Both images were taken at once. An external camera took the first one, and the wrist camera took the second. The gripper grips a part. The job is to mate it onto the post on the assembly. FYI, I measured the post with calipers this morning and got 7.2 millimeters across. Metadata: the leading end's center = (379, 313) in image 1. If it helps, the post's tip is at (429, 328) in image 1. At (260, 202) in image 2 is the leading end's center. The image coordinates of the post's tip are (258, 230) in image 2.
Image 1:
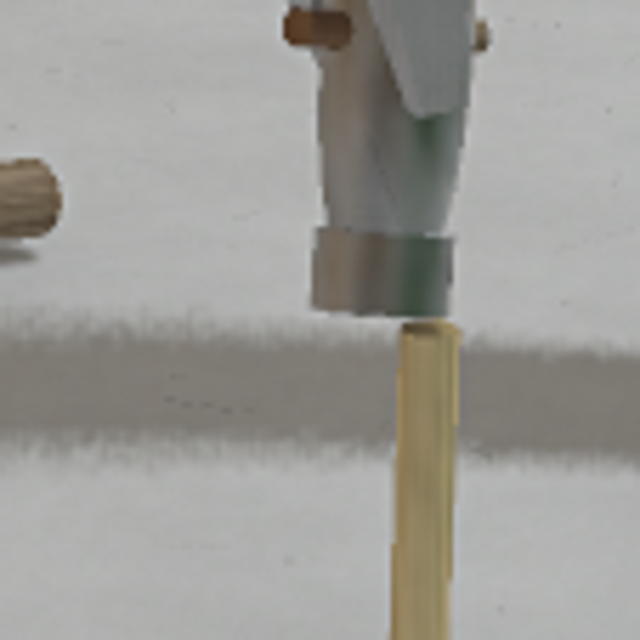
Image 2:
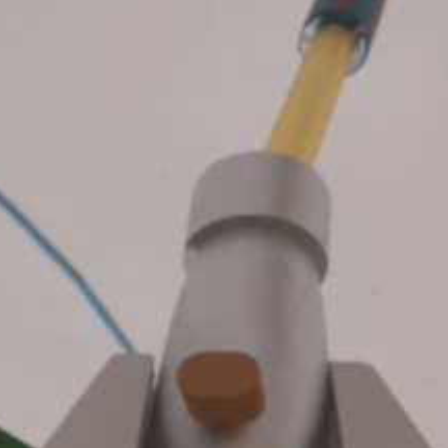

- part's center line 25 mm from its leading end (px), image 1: (393, 98)
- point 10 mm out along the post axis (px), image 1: (432, 245)
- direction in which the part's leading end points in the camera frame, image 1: [-0.07, 0.99, 0.12]
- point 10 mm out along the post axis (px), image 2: (237, 284)
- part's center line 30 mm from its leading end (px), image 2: (238, 423)
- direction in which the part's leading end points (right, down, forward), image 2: [0.13, -0.87, 0.48]
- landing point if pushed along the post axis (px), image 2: (265, 191)
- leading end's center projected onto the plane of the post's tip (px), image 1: (378, 331)
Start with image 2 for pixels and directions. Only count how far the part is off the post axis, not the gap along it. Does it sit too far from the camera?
No.
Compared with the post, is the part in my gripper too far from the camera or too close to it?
It's too close to the camera.
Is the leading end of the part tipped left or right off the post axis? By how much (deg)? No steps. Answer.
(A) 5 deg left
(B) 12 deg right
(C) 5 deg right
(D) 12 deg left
D
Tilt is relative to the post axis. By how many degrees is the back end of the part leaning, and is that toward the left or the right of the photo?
12°, toward the right.
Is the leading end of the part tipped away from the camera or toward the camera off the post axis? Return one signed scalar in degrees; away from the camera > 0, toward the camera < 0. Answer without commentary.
-4
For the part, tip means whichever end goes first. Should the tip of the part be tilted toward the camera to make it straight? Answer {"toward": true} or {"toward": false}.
{"toward": false}
